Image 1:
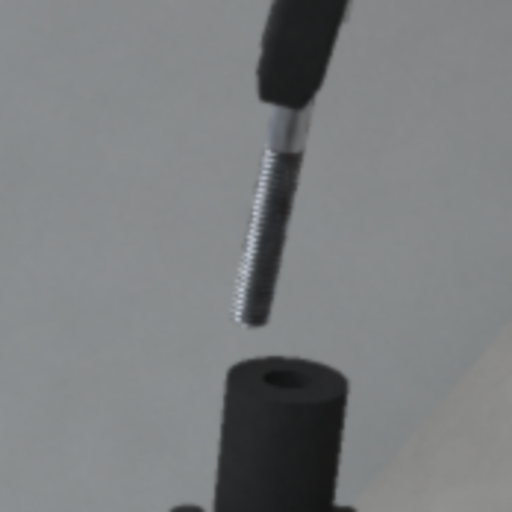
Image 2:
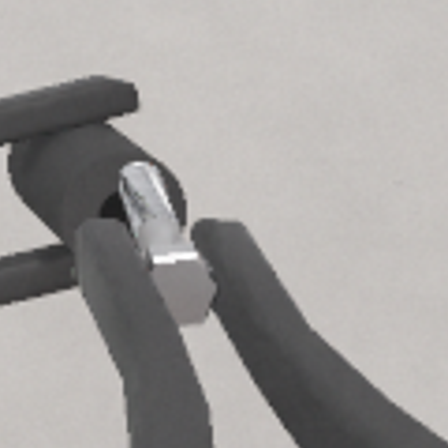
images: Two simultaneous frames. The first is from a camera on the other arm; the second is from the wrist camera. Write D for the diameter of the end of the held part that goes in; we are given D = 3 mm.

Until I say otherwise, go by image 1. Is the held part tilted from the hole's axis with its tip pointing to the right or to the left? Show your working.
Tip at (249, 319)
10 mm back along its center line: (273, 198)
If it were straight, that would be at (262, 191)
The difference has a component of 12.3 px to the right
At about 14.02 px/mm, that's 12.3 / 14.02 = 0.9 mm
Its rear end leans asin(0.9 / 10) = 5° that way, so its tip points to the left
Final answer: left

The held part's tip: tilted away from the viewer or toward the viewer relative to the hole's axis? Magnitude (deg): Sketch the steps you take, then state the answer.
Tip at (249, 319)
10 mm back along its center line: (273, 198)
If it were straight, that would be at (262, 191)
The difference has a component of 5.0 px toward the viewer
At about 4.28 px/mm, that's 5.0 / 4.28 = 1.2 mm
Its rear end leans asin(1.2 / 10) = 7° that way, so its tip points away from the viewer
Final answer: 7 deg away
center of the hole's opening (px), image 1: (287, 379)
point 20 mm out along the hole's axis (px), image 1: (316, 122)
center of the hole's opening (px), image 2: (124, 215)
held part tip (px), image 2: (139, 181)
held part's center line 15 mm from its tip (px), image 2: (160, 240)
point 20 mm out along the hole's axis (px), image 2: (188, 271)
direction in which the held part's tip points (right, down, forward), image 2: [0.11, -0.29, 0.95]
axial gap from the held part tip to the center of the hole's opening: 4.7 mm
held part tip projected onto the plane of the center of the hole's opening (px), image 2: (125, 169)
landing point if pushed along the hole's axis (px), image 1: (243, 376)
